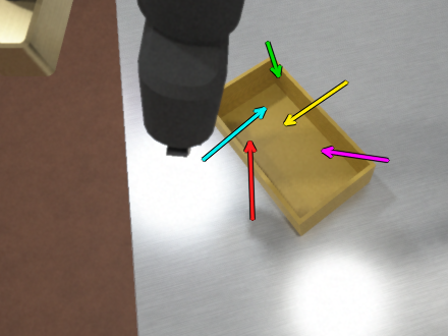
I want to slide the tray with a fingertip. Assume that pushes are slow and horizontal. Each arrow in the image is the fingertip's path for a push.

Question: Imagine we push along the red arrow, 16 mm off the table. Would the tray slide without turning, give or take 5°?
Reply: No
